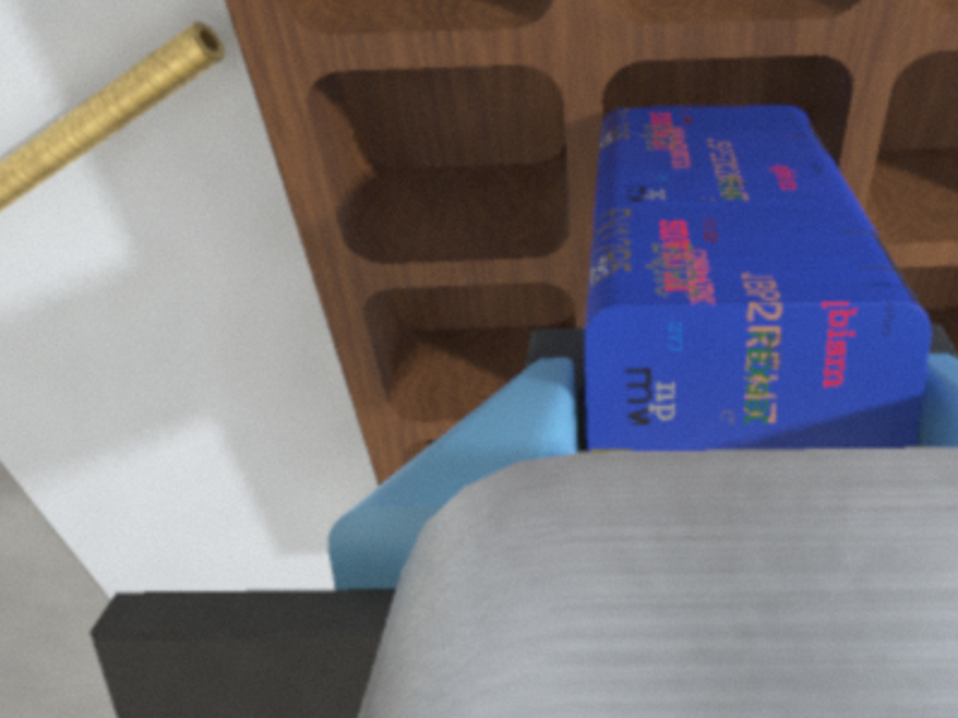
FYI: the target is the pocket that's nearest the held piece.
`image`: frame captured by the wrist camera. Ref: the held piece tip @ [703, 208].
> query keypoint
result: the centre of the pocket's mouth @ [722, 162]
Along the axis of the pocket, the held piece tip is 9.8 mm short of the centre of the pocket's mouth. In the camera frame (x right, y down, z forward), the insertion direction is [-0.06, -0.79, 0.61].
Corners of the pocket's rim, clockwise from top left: [601, 61], [860, 53], [824, 246], [605, 255]
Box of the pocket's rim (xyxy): [601, 53, 860, 255]
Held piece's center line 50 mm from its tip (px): [725, 323]
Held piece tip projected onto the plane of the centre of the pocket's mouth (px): [697, 171]

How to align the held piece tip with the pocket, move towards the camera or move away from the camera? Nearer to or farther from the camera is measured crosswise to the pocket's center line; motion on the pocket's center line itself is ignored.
Towards

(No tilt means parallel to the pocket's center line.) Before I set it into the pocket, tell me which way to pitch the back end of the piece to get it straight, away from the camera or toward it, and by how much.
Away from the camera by 24°
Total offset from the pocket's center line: 0.0047 m
